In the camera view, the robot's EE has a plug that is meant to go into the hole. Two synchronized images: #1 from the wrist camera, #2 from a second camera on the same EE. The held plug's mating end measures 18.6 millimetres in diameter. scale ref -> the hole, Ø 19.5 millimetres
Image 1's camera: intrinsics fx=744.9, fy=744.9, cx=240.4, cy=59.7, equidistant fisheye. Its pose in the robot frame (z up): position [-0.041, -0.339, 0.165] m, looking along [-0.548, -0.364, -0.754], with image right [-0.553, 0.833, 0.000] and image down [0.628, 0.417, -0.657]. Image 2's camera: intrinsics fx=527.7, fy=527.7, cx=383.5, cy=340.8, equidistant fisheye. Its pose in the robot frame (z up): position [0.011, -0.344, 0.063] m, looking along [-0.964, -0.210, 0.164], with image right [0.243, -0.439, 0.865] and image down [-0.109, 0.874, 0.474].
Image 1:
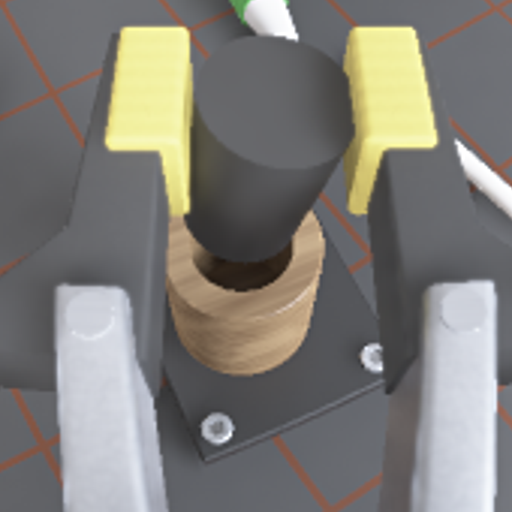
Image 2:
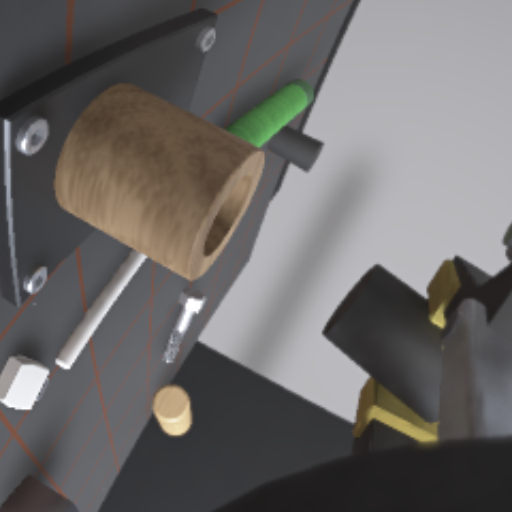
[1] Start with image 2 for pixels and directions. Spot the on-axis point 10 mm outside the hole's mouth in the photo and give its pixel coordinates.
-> (269, 238)
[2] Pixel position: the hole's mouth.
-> (228, 215)
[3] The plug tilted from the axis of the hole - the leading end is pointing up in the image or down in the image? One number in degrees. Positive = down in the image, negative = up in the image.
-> -9.3
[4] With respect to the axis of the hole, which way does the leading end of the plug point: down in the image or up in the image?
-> Up
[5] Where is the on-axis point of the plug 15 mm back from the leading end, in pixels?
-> (410, 346)
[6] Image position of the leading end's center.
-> (349, 298)
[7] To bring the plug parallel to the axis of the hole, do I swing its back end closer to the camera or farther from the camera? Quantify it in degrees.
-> 2.9° closer
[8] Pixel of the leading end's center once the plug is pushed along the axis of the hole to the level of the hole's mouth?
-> (212, 223)
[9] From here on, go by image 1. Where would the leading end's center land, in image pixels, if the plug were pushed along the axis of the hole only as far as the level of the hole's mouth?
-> (240, 290)
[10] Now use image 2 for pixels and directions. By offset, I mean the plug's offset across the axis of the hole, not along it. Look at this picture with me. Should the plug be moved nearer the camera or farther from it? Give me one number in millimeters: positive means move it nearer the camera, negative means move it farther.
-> -9.1 mm
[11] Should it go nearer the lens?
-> No
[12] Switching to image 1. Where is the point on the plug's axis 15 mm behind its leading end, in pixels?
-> (260, 153)
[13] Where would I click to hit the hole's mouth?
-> (241, 244)
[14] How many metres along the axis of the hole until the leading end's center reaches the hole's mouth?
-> 0.0298 m
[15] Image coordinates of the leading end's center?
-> (240, 209)
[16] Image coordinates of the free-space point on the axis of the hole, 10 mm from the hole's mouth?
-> (241, 218)
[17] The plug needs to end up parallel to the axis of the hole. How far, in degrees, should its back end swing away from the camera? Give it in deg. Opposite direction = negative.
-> 0.2
